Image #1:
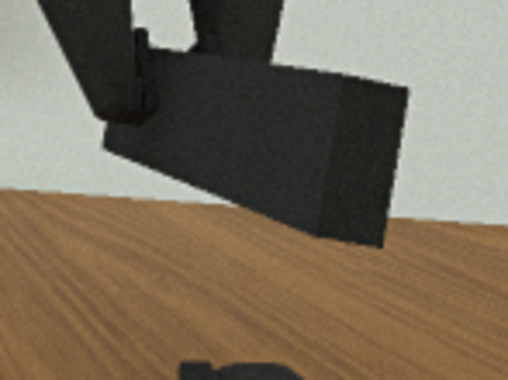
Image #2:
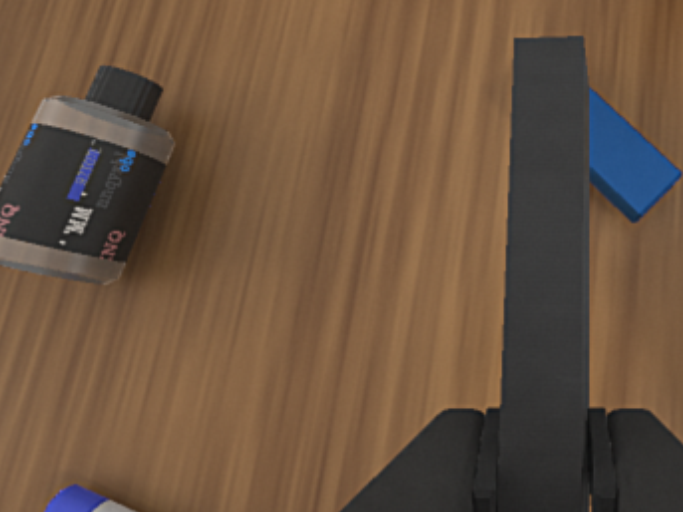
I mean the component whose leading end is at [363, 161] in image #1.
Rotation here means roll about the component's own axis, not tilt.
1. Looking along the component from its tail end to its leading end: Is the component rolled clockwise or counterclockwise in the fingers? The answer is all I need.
counterclockwise

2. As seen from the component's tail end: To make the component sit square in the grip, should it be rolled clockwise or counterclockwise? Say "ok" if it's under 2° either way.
clockwise

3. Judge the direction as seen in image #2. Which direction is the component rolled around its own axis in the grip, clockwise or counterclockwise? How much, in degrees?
counterclockwise, 6°

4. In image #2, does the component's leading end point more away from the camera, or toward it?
away
